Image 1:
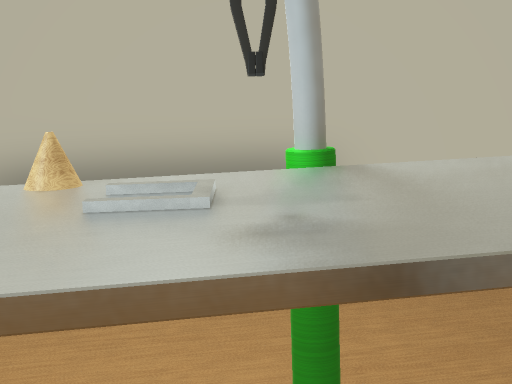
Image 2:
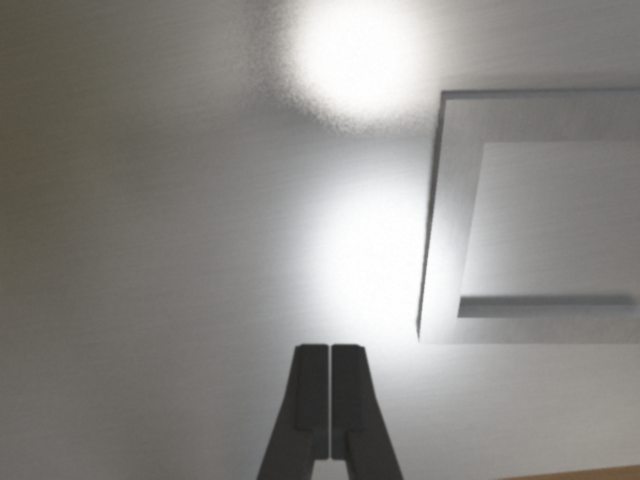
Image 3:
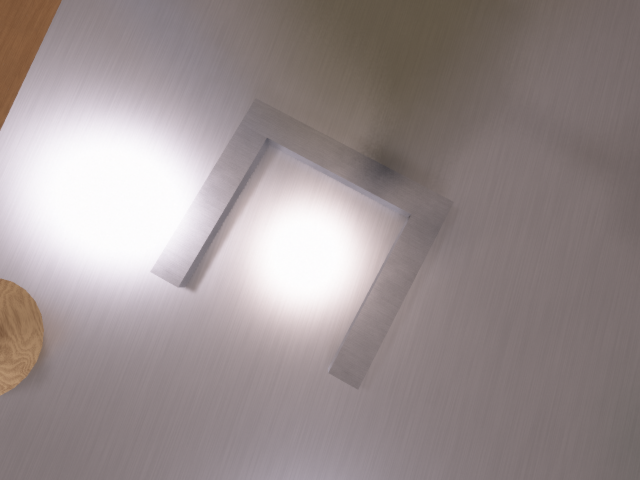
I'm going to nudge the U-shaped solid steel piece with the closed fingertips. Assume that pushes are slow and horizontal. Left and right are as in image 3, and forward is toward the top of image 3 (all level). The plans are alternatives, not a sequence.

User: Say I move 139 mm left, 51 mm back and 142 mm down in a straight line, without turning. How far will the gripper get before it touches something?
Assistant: About 192 mm

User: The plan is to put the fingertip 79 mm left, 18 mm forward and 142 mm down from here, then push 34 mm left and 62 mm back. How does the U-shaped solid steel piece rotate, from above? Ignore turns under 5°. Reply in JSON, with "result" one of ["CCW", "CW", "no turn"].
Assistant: {"result": "CCW"}

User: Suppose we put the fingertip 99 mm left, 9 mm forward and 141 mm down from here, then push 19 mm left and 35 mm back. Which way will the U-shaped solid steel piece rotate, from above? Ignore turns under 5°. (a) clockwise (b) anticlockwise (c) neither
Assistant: b

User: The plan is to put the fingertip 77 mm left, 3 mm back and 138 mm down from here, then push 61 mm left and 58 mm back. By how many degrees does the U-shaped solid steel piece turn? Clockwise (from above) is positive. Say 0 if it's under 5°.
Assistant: -30

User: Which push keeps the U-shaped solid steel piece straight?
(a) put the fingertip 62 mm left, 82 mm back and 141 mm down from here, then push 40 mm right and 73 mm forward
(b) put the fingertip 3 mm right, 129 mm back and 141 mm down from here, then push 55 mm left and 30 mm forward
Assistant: (b)

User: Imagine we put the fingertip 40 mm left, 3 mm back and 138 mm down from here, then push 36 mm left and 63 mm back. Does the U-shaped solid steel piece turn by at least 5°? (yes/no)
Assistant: no

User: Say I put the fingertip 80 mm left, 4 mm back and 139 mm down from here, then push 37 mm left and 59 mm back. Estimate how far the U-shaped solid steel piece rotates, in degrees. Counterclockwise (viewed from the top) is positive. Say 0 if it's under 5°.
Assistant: 22

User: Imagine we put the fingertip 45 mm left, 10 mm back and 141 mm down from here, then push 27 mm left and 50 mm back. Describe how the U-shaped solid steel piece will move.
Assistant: It slides along with almost no turn.

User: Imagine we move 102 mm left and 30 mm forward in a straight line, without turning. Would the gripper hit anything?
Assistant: No

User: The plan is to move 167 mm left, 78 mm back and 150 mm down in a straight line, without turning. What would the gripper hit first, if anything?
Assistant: The U-shaped solid steel piece
